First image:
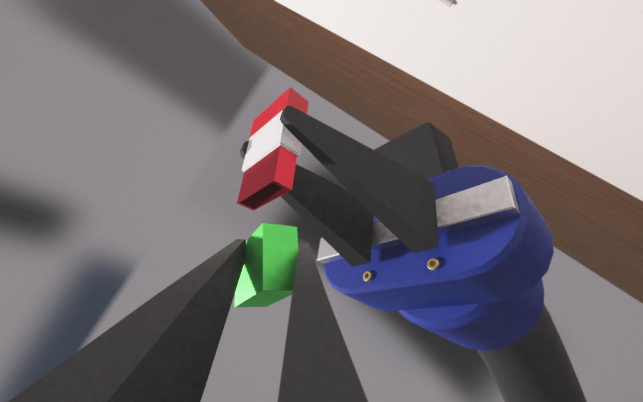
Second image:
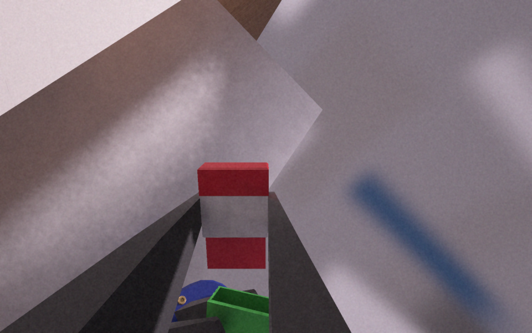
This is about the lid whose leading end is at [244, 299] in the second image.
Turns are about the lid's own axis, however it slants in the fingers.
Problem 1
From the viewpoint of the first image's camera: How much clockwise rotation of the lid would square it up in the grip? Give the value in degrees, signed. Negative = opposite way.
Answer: -27
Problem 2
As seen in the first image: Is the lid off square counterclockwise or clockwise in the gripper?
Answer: clockwise
